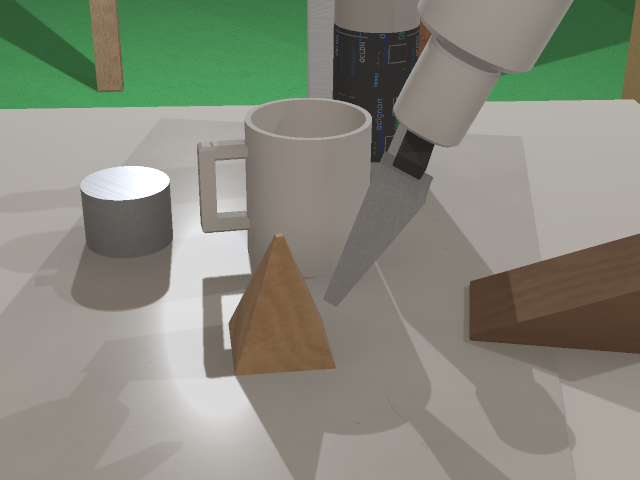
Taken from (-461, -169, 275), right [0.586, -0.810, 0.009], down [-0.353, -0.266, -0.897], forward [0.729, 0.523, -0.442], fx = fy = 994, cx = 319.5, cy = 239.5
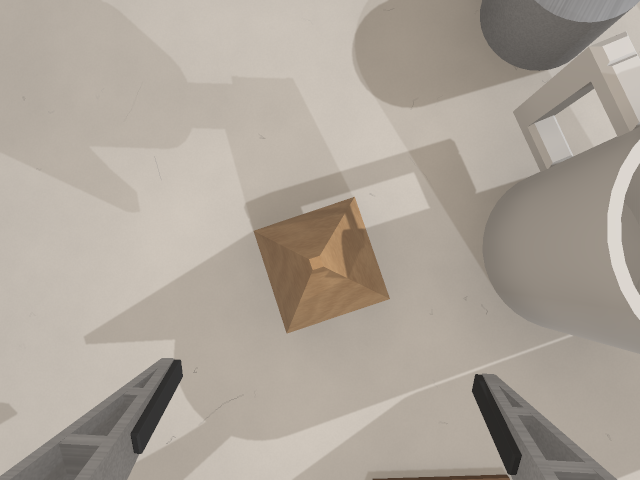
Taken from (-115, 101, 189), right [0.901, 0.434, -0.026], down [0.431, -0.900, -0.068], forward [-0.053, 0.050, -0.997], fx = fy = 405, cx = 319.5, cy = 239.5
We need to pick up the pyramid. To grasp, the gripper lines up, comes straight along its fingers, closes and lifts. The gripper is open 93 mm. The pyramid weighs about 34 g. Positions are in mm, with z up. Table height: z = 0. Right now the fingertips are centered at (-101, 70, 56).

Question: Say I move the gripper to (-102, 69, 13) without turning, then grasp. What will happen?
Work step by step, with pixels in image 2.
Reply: Open fingertips: (215, 344) and (433, 355)
Their height above the table: 13 mm
Way in: clear.
Between the pads: nothing. They close 10 mm short of it.
Answer: The fingers miss it, and close on air.
